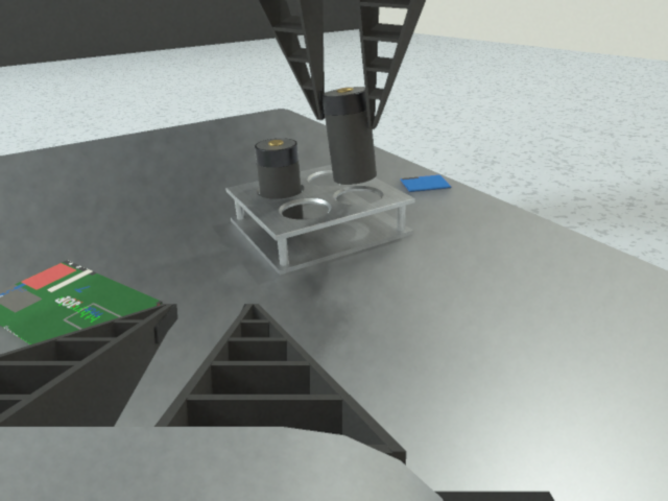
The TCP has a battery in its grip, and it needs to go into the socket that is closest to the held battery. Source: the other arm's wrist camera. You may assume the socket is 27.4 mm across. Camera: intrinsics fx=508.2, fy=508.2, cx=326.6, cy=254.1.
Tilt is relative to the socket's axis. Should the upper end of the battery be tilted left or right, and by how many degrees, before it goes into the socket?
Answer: Right, 5 degrees

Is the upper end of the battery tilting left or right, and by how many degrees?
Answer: Left, 5 degrees

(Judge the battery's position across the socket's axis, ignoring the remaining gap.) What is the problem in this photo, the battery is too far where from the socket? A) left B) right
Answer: A

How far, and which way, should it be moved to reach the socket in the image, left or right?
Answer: 1.7 mm right
